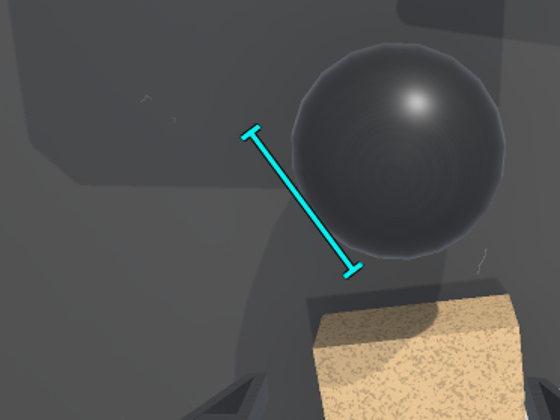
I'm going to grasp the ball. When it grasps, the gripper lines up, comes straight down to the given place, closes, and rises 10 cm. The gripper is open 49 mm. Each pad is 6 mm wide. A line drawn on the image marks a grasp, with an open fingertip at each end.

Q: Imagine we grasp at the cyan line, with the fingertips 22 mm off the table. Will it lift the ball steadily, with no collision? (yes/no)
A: no
